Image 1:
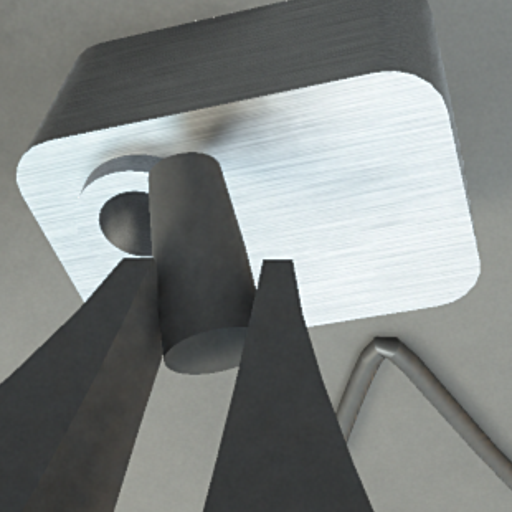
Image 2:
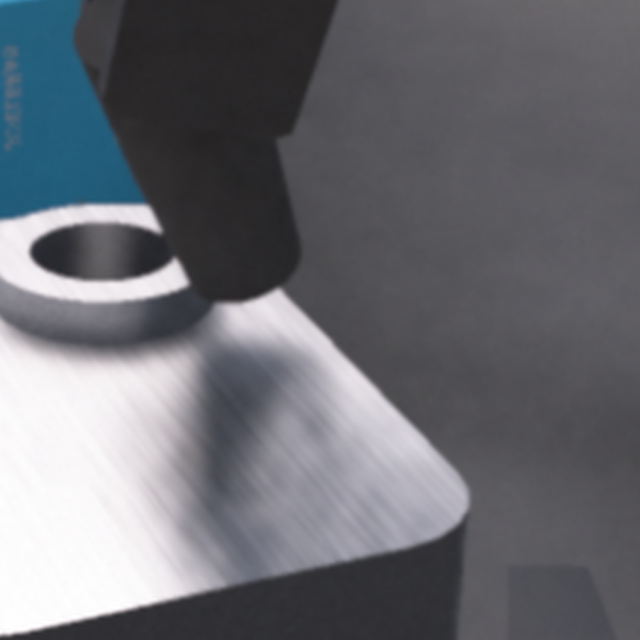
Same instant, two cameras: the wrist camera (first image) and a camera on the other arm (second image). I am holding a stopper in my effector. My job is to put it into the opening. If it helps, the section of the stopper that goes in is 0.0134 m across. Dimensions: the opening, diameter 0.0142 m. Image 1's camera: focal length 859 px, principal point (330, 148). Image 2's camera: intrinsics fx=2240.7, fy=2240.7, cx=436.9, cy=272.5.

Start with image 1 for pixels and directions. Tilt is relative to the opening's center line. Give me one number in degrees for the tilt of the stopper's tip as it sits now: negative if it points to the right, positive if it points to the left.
+21°

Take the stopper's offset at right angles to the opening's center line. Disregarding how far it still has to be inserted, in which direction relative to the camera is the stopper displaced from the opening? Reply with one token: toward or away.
toward

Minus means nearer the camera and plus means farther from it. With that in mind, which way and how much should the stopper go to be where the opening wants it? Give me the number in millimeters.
+15 mm

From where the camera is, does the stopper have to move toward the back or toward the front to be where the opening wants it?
back

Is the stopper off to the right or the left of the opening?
It's off to the right.

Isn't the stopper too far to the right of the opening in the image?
Yes

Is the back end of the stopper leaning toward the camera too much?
No

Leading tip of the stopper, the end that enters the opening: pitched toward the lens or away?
Toward the lens

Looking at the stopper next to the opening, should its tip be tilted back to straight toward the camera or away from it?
Its tip should be tilted back away from the camera.
